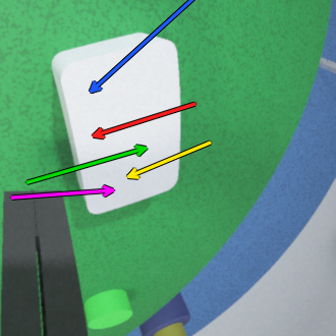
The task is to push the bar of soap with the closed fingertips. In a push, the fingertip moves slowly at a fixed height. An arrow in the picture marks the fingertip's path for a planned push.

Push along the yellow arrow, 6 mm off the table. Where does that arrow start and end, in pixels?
From [209, 142] to [128, 176]

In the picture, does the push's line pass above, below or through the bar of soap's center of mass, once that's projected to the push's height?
Below it

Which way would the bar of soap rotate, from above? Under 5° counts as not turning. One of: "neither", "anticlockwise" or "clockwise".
clockwise
